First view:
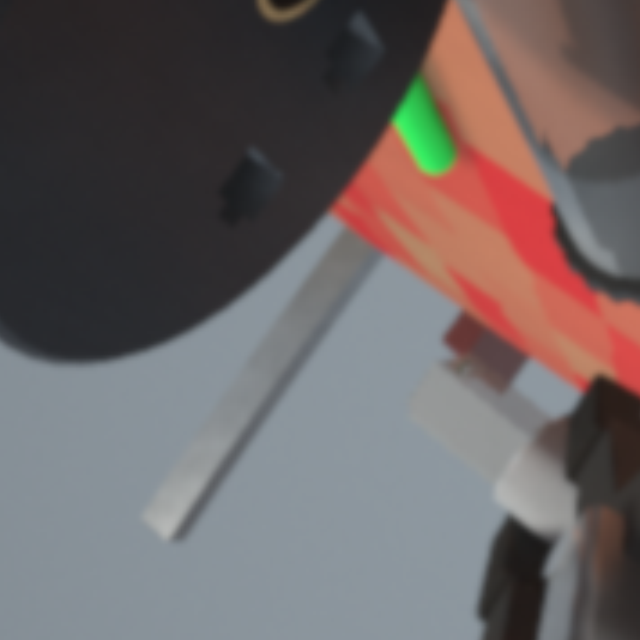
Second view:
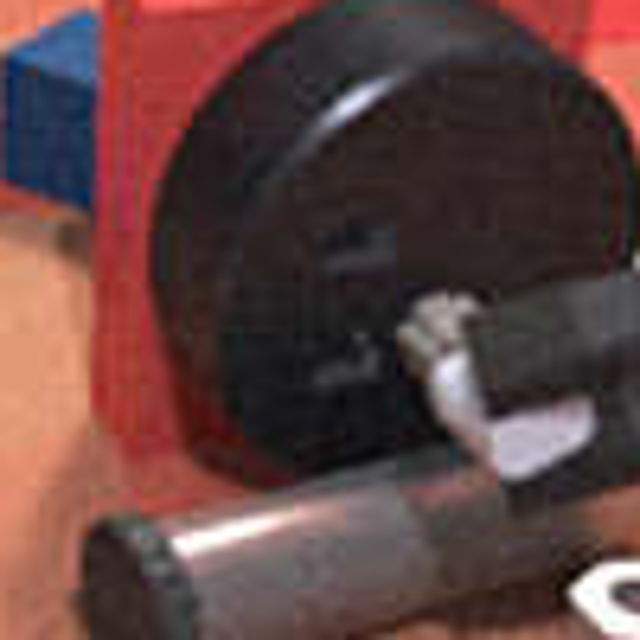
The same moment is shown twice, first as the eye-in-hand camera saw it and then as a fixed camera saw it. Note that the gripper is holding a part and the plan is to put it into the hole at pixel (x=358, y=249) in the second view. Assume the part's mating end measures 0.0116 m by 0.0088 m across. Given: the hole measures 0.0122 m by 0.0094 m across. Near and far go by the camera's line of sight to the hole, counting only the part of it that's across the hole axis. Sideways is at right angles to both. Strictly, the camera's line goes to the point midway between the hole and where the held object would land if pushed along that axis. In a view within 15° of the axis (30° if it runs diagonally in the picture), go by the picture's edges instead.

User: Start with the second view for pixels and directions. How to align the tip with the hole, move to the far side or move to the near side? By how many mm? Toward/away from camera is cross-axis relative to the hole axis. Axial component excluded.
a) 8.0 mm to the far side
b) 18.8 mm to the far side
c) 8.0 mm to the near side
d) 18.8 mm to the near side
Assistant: a
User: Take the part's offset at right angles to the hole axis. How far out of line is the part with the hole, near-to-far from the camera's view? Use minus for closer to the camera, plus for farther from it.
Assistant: -8.0 mm
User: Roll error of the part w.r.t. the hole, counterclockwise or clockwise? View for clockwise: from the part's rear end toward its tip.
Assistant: Counterclockwise
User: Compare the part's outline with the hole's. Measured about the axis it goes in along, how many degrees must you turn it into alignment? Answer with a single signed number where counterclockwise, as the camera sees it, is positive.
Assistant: -19 degrees
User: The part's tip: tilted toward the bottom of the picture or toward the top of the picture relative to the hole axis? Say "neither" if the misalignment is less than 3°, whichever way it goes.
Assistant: neither
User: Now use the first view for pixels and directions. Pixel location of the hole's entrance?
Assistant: (251, 186)
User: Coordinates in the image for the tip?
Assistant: (438, 377)
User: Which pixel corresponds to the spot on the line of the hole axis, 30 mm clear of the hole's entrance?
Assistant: (428, 313)
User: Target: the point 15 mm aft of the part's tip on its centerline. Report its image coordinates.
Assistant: (531, 452)
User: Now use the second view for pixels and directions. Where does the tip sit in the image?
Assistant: (433, 328)
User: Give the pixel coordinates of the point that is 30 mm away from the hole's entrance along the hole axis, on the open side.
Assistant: (450, 340)
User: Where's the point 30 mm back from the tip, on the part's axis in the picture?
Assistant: (530, 421)
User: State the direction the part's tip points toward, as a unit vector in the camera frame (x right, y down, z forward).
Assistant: [-0.47, -0.53, 0.71]
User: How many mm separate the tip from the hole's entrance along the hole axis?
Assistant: 33.9 mm
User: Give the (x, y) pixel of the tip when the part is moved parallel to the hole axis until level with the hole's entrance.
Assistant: (329, 225)
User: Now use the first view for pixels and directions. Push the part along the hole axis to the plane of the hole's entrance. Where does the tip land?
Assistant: (243, 234)
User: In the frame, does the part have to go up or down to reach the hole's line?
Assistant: It has to go up in the frame.
